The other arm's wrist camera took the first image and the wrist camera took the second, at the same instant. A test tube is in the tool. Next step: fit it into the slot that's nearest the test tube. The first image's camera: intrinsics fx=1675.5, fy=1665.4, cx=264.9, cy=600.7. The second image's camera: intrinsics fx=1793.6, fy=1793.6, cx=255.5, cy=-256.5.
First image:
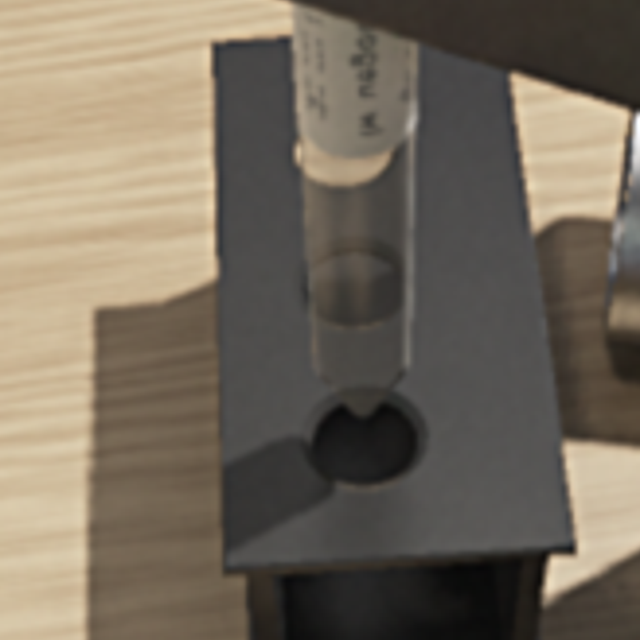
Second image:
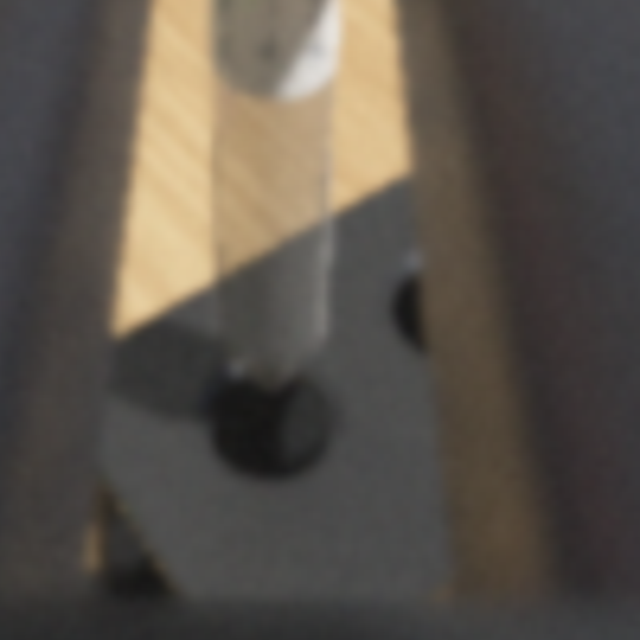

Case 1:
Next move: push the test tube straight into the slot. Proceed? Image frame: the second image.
Yes. It's lined up and straight, so push it straight in.
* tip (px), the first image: (362, 406)
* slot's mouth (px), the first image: (364, 437)
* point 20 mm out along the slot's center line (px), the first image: (361, 327)
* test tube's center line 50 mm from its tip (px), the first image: (355, 62)
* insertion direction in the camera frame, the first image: [0.07, 0.48, 0.88]
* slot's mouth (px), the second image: (269, 416)
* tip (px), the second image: (269, 378)
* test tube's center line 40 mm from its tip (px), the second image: (272, 86)
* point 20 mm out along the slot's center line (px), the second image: (270, 286)
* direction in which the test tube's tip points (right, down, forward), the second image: [0.00, 0.80, 0.60]
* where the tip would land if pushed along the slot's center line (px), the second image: (269, 415)
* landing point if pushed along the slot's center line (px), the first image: (363, 437)
